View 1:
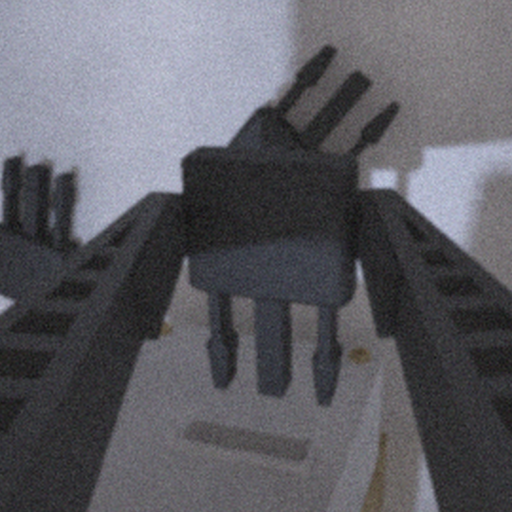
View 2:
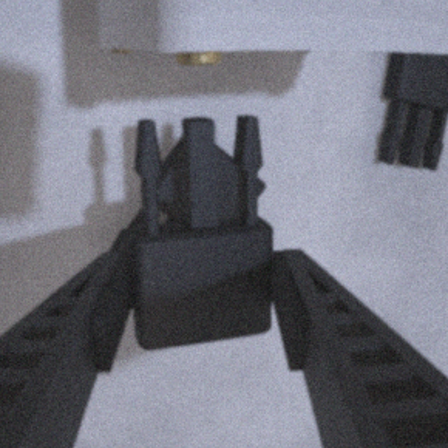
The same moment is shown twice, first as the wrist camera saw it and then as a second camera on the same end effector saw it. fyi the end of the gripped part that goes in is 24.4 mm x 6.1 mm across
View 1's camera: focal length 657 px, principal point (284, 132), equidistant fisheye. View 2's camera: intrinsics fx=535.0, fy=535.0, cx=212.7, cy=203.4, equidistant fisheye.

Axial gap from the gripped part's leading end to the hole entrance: 11.9 mm
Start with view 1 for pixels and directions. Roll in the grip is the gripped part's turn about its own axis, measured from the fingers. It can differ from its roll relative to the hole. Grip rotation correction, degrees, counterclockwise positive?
+16°
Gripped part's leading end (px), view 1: (275, 388)
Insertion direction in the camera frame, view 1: [0.02, 0.98, 0.17]
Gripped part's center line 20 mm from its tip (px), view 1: (272, 295)
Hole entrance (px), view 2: (228, 53)
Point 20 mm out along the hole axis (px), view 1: (241, 351)
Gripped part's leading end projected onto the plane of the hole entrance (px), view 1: (276, 439)
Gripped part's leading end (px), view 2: (197, 117)
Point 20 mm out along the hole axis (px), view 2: (230, 159)
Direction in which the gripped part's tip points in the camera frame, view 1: [0.02, 0.97, 0.24]
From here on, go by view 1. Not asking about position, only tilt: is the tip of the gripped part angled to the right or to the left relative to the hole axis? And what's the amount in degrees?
0 degrees
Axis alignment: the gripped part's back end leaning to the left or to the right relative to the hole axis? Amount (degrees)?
0 degrees
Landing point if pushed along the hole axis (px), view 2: (196, 54)
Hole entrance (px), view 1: (245, 439)
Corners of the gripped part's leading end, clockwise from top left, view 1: (225, 370), (337, 387), (330, 407), (213, 388)
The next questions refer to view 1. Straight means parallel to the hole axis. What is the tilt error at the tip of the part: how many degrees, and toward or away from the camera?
4° away from the camera
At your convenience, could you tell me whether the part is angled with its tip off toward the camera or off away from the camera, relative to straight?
Away
